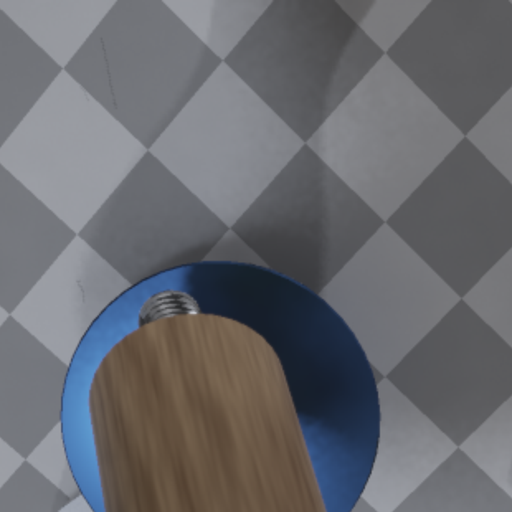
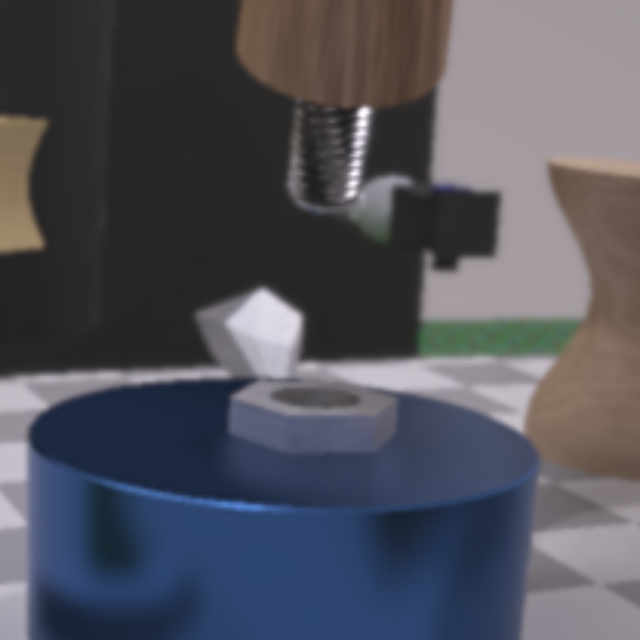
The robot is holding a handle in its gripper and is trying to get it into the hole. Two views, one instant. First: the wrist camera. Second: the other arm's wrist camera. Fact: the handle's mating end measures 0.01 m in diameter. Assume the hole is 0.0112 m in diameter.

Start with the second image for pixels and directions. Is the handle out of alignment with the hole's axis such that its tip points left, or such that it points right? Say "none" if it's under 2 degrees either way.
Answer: Left
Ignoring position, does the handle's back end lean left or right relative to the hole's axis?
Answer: Right
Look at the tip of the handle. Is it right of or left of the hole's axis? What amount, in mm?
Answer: 0 mm
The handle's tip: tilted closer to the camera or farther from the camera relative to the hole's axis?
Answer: Farther
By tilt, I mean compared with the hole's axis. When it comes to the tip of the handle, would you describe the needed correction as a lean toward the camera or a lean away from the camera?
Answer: Toward
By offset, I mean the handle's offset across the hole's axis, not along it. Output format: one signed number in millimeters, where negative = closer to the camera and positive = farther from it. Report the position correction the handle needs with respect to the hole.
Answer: -23
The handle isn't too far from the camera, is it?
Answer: Yes, it is.
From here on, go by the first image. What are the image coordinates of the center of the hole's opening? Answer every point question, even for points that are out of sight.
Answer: (234, 422)
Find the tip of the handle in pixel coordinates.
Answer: (169, 317)
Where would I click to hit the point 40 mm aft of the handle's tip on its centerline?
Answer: (210, 492)
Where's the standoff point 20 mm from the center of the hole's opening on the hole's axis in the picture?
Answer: (227, 445)
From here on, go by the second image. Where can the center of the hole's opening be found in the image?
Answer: (315, 397)
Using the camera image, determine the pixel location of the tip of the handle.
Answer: (324, 192)
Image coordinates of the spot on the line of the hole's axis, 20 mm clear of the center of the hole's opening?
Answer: (325, 233)
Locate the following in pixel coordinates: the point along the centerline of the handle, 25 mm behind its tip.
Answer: (344, 29)
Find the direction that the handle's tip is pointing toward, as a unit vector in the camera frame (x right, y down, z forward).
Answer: [-0.10, 0.67, 0.74]
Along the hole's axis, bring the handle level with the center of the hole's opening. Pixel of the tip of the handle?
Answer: (314, 359)
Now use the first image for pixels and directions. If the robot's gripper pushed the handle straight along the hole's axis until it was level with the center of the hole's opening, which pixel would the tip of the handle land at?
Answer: (187, 309)
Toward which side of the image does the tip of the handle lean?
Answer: Left
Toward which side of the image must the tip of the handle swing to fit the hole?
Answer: Right
